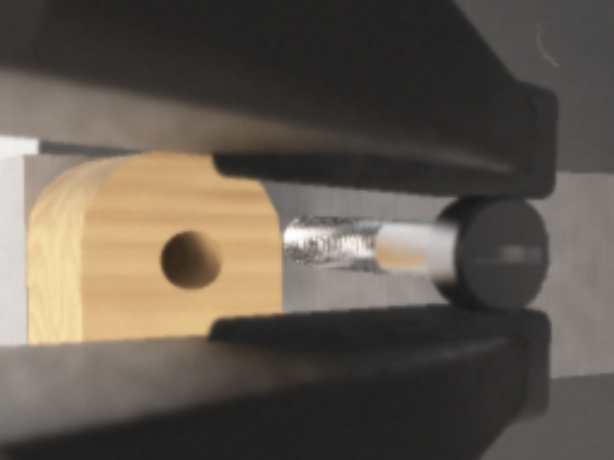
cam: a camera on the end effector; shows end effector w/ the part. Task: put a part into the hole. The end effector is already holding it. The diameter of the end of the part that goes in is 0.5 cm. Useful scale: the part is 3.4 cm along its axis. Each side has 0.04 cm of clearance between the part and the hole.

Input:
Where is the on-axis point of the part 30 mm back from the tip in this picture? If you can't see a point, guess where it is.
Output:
(477, 252)
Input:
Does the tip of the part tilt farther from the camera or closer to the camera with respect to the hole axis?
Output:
closer
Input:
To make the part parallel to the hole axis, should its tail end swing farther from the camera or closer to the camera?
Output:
closer
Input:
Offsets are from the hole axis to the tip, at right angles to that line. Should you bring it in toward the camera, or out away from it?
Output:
In toward the camera
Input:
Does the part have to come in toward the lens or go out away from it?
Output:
in
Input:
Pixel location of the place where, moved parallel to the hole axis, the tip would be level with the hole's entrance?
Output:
(290, 239)
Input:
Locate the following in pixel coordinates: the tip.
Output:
(305, 240)
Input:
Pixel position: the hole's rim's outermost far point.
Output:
(222, 263)
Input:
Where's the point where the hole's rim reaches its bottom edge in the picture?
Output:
(188, 290)
